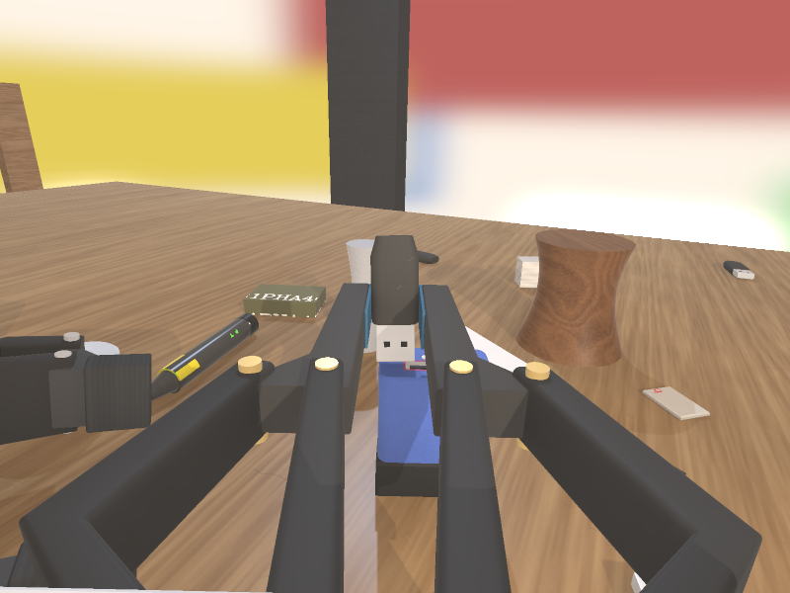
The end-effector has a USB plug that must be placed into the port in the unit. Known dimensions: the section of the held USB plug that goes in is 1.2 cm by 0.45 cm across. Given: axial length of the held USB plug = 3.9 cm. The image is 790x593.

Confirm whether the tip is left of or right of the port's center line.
Left

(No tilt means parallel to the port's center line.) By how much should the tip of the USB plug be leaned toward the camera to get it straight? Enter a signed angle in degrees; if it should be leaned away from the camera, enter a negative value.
-10.5°

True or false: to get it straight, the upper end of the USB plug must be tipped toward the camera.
True
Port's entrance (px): (425, 365)
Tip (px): (395, 359)
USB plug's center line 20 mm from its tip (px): (395, 297)
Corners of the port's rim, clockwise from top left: (405, 361), (444, 362), (445, 370), (405, 369)
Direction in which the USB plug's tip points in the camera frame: [0.01, 0.99, 0.17]
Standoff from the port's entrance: 0.16 cm
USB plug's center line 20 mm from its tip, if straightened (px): (397, 300)
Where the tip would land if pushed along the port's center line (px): (395, 364)
